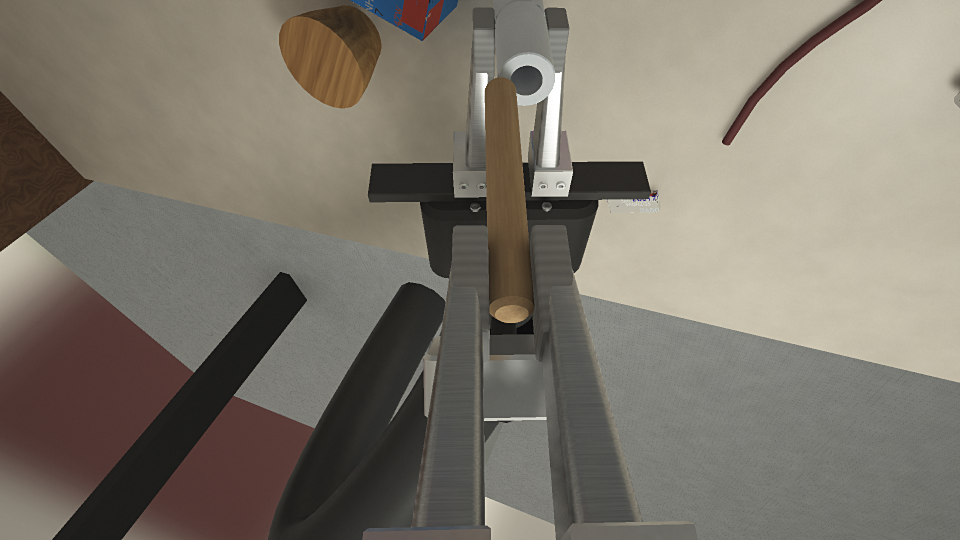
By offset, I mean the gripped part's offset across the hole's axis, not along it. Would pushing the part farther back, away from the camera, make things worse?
Yes
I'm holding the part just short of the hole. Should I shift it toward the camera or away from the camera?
I should shift it toward the camera.
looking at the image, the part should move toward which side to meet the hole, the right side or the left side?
the right side
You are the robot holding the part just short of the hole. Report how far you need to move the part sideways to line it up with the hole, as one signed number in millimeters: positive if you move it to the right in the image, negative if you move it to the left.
+8.2 mm
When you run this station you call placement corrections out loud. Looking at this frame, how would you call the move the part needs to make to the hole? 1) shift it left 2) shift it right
2
